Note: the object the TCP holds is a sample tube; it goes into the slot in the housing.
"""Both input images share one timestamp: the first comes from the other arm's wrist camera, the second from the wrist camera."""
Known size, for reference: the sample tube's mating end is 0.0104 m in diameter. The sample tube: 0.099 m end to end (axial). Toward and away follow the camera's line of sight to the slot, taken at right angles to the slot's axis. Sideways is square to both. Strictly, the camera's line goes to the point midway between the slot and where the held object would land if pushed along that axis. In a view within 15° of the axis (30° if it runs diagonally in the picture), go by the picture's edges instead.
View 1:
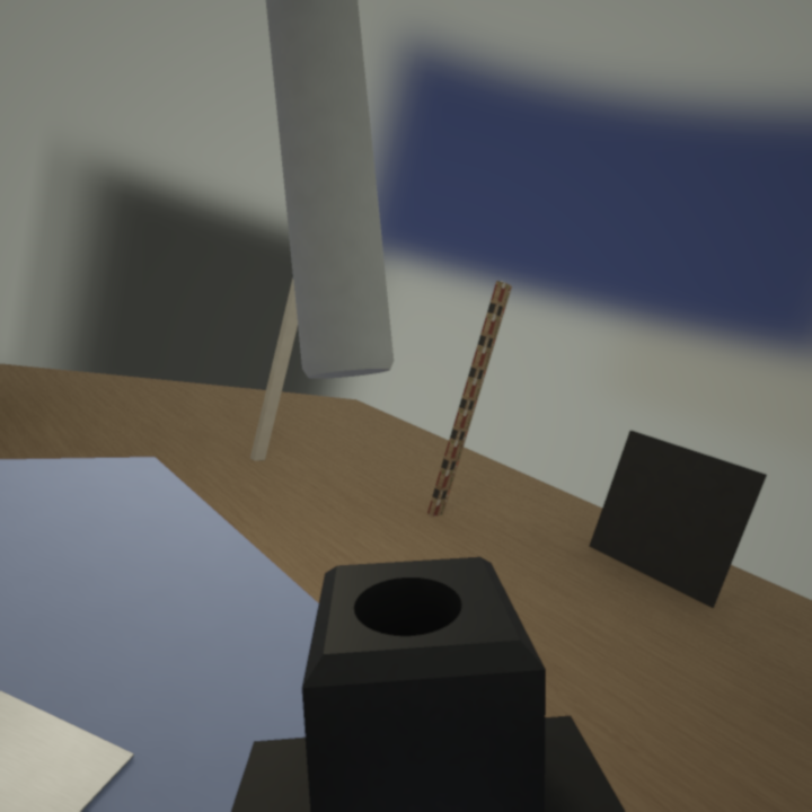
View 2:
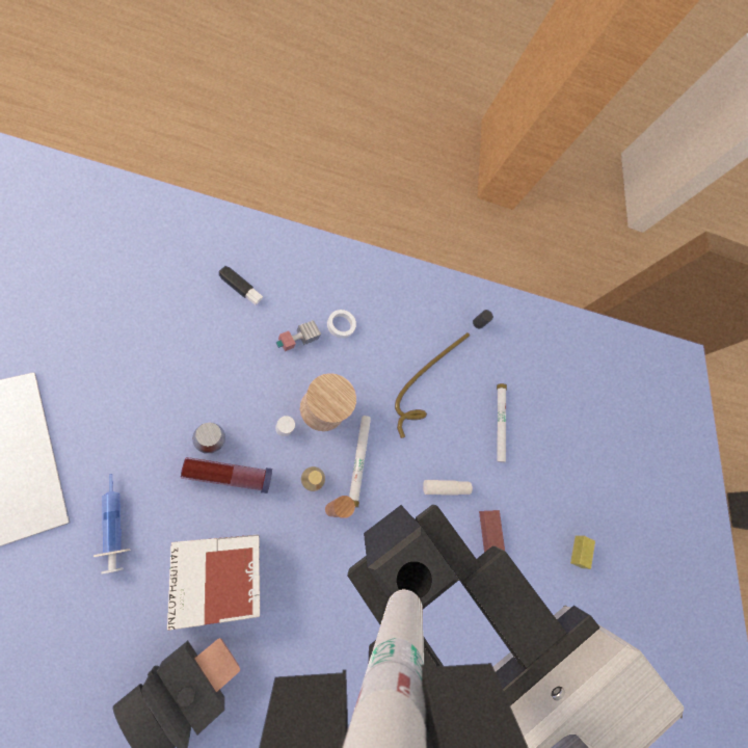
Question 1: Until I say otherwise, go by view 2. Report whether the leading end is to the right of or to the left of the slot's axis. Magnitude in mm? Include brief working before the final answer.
Leading end at [404, 608], slot at [414, 580]
Gap along the axis ≈ 26.8 mm
Pushed straight in, it lands at [396, 582]
Its miss has a component of 17.6 px left
Scale that way ≈ 2.87 px/mm
Offset = 17.6 / 2.87 = 6.1 mm
Answer: Left, 6.1 mm
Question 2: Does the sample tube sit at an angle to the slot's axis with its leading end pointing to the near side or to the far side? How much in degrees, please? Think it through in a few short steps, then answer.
Leading end at [404, 608]
50 mm back along its center line: [396, 670]
If it were straight, that would be at [434, 699]
The difference has a component of 40.7 px to the near side
At about 5.83 px/mm, that's 40.7 / 5.83 = 7.0 mm
Its tail end leans asin(7.0 / 50) = 8° that way, so its leading end points to the far side
Answer: Far side, 8 degrees
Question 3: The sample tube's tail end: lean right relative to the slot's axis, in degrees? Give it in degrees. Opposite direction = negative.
-5
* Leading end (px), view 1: [349, 373]
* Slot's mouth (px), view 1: [407, 603]
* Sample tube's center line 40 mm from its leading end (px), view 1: [314, 25]
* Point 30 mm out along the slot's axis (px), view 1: [398, 344]
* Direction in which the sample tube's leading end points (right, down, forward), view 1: [0.10, 0.99, -0.01]
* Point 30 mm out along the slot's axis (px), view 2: [427, 608]
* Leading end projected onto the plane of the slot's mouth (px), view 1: [360, 593]
